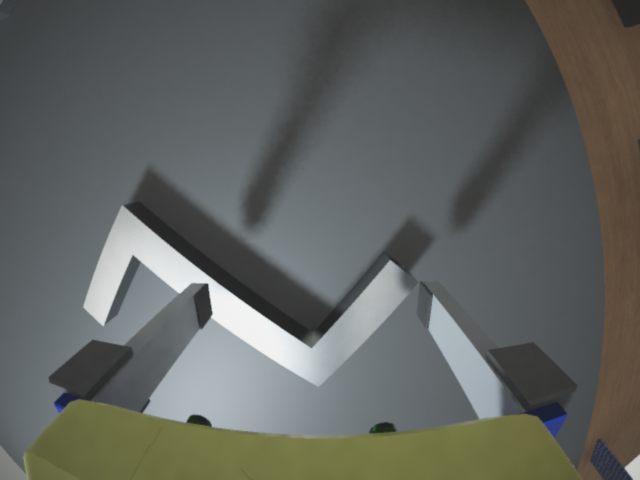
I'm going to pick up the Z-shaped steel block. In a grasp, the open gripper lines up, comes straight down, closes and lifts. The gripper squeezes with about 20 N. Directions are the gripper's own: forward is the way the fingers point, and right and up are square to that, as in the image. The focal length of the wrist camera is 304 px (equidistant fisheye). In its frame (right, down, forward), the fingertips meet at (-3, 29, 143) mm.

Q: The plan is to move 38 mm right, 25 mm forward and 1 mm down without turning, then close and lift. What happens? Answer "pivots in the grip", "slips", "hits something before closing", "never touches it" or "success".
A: pivots in the grip

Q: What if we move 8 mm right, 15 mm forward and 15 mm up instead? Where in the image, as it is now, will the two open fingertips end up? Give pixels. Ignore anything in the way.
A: (231, 262) and (426, 260)

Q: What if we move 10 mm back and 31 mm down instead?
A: (214, 359) and (416, 359)

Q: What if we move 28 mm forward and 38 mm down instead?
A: (234, 335) and (399, 334)

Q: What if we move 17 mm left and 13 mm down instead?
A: (185, 318) and (382, 322)
